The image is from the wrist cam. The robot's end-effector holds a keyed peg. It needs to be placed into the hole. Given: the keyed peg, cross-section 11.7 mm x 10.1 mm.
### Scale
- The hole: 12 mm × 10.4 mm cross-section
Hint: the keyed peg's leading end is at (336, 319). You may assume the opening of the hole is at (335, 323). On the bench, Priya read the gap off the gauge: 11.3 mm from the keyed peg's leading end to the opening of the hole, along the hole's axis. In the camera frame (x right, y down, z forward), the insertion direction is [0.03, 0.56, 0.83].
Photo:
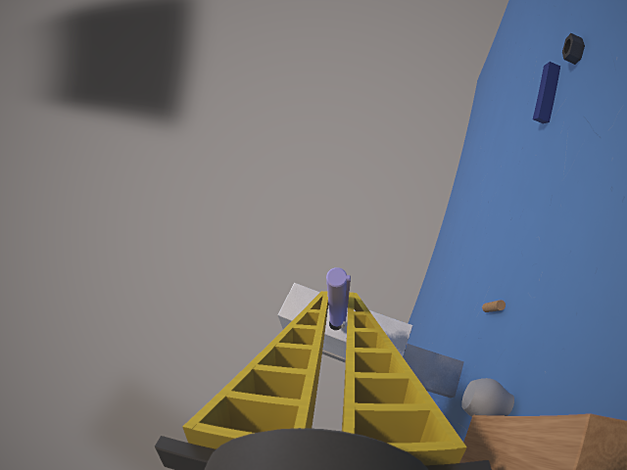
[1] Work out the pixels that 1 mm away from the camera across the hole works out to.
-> 1.2

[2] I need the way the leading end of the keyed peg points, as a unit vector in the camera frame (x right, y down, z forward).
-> [0.06, 0.47, 0.88]

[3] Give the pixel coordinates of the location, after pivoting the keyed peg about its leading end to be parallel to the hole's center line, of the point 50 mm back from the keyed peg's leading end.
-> (339, 291)

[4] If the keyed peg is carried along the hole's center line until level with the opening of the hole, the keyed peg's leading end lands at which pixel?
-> (336, 324)

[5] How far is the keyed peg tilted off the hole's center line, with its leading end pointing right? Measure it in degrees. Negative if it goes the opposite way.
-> 1

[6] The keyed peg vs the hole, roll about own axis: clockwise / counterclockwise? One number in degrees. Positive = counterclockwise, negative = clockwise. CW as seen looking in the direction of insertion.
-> 18

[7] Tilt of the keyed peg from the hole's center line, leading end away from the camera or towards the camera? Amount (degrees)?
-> Away, 6°

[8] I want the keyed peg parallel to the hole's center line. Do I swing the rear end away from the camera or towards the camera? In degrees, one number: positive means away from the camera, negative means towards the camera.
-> 6
